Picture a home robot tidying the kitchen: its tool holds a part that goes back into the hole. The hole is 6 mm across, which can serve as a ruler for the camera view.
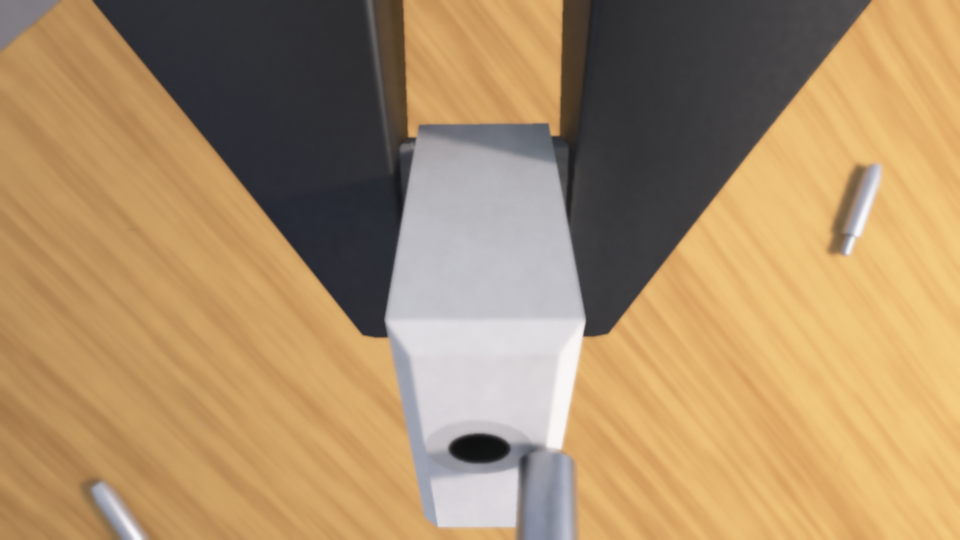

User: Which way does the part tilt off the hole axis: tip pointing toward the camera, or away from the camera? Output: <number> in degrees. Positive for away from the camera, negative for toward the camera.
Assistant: -5
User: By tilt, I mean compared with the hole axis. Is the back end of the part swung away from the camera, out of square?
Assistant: Yes
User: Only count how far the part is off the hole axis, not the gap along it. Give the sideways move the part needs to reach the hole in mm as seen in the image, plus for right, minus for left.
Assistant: -6 mm
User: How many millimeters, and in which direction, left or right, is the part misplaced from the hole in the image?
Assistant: 6 mm, right
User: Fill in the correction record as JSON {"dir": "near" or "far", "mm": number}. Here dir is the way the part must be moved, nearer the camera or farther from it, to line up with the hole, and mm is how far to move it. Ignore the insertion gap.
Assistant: {"dir": "near", "mm": 1}
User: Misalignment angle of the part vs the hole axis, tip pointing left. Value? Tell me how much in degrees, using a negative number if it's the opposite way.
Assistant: -6
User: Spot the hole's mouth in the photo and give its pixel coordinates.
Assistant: (479, 448)
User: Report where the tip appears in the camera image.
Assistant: (547, 455)
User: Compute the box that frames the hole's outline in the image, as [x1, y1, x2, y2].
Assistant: [448, 432, 510, 463]
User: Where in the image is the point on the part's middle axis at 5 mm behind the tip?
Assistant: (547, 509)
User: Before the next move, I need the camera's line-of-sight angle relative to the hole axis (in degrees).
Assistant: 62 deg
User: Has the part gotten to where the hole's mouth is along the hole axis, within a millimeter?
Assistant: Yes
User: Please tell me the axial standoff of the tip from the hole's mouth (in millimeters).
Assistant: 0 mm
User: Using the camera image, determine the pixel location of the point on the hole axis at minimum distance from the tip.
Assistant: (479, 452)
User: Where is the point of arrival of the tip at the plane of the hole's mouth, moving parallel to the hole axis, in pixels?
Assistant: (547, 451)
